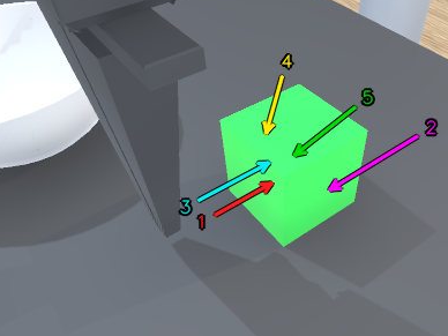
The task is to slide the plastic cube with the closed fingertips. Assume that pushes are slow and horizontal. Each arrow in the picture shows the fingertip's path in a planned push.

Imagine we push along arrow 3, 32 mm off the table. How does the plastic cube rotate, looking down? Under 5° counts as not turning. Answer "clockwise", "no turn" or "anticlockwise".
no turn

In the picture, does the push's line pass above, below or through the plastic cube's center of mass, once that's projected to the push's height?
Through it

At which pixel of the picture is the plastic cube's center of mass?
(291, 163)
